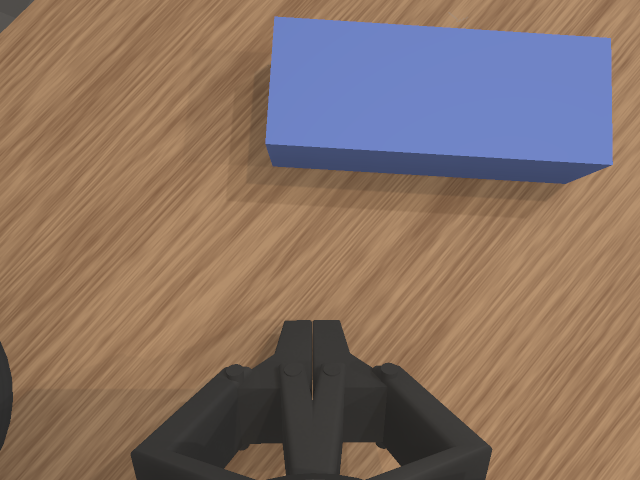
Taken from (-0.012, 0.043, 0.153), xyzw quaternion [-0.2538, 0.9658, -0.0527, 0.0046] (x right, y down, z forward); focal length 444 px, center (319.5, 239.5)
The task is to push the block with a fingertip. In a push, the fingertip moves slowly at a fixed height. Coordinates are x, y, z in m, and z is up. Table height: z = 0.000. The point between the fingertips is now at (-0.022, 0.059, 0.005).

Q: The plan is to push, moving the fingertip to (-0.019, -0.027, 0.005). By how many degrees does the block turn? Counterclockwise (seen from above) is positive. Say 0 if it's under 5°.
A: 0
